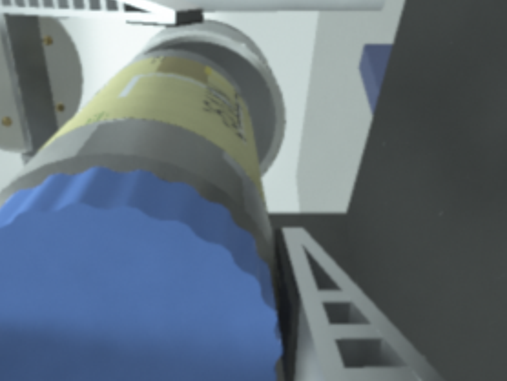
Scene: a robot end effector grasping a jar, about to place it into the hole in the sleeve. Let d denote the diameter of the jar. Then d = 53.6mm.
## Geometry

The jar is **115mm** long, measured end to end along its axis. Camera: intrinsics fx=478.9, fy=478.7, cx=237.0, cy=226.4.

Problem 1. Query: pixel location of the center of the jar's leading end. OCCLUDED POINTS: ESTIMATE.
(176, 127)

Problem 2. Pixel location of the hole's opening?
(198, 124)

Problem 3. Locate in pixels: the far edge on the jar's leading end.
(164, 188)

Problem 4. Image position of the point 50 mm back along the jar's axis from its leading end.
(160, 182)

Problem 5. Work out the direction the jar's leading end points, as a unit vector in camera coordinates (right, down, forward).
[-0.03, -0.48, 0.88]

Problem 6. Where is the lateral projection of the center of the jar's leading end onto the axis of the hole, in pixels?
(198, 124)

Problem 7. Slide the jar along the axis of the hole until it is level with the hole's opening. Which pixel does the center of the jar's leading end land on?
(176, 127)

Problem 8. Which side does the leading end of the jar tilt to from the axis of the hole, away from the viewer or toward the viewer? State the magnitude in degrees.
0°

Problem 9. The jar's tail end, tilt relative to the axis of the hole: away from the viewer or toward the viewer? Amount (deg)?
0°

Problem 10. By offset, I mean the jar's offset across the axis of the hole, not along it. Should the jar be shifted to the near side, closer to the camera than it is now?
Yes

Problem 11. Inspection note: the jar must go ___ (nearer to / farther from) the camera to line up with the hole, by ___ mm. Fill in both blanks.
Nearer to, 2.9 mm

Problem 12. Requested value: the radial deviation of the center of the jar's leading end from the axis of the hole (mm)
8.3 mm
